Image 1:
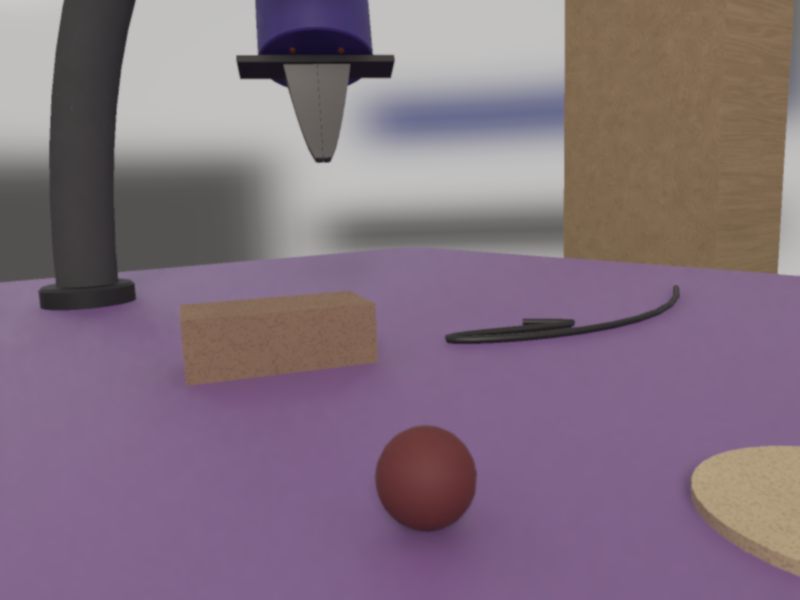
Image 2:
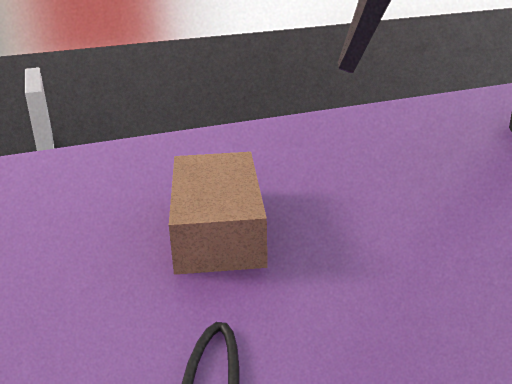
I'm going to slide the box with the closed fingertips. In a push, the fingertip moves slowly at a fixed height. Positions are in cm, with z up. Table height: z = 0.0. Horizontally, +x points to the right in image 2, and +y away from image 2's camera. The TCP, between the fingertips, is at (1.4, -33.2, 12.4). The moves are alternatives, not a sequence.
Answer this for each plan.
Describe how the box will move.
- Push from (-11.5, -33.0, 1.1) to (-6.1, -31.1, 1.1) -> It slides, and turns counterclockwise by about 30° (seen from above).
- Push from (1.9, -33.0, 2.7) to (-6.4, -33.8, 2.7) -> It slides, and turns clockwise by about 25° (seen from above).
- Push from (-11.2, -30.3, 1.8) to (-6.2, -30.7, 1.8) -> It slides, and turns counterclockwise by about 20° (seen from above).
